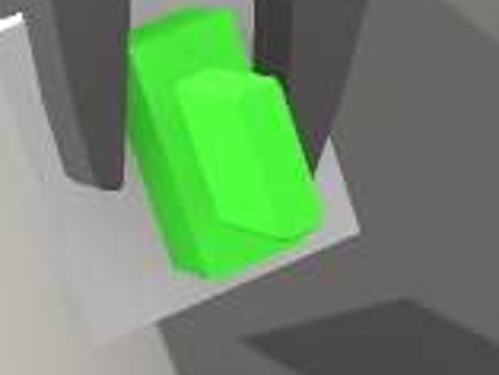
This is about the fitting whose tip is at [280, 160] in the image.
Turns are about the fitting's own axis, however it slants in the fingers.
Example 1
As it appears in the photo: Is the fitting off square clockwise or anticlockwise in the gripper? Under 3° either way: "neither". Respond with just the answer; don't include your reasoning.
Anticlockwise
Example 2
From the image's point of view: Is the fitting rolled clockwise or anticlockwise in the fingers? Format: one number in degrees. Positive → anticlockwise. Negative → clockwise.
21.8
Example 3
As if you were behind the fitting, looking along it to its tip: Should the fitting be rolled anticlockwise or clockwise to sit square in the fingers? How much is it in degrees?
21.8° anticlockwise
